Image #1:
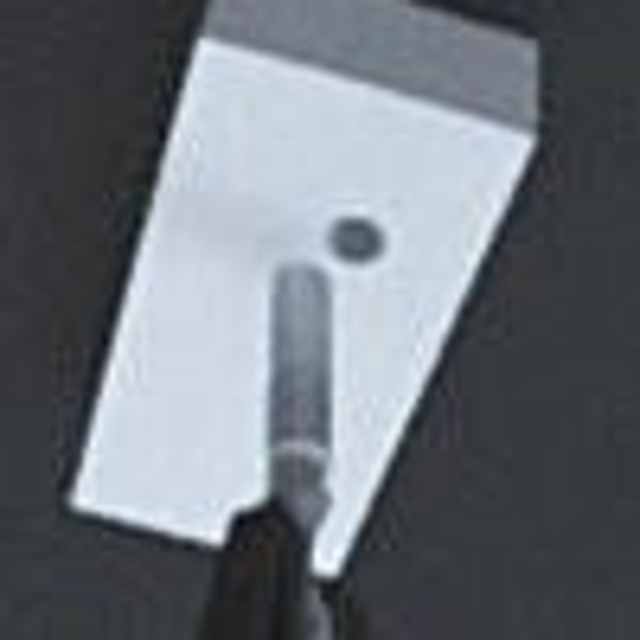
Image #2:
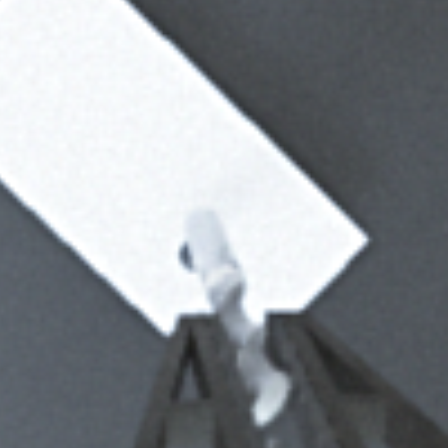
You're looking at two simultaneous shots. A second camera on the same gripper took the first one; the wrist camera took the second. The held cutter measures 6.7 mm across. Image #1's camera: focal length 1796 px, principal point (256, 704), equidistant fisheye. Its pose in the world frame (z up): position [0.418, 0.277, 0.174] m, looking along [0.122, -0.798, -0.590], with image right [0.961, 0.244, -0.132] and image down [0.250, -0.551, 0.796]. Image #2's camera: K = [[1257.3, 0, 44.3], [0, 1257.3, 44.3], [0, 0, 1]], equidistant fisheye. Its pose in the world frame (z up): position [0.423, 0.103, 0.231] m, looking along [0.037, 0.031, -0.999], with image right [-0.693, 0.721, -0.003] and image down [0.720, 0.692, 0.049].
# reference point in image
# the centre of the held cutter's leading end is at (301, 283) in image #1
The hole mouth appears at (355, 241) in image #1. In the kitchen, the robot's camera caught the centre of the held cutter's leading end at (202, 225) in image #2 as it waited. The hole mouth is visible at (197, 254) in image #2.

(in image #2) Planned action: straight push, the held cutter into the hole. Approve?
Not yet. Tilt the held cutter's rear end 7° toward the top of the picture, pivoting on its leading end. Shift the held cutter 0.006 m toward the bottom of the picture. Then push it straight in.
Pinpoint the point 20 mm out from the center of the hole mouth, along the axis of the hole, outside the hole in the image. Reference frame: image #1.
(337, 362)
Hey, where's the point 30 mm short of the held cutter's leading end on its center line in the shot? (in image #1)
(298, 466)
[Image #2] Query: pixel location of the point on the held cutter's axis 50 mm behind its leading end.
(247, 342)
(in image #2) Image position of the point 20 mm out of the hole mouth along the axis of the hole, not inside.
(212, 281)
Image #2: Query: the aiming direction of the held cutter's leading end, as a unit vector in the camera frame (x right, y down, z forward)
[0.00, -0.17, 0.99]
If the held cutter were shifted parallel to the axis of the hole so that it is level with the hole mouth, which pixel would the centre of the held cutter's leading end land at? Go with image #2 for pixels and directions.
(198, 220)
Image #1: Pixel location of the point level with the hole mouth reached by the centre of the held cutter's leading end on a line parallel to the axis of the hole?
(305, 257)
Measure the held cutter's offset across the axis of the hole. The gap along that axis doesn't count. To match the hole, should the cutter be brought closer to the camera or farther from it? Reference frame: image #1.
Closer
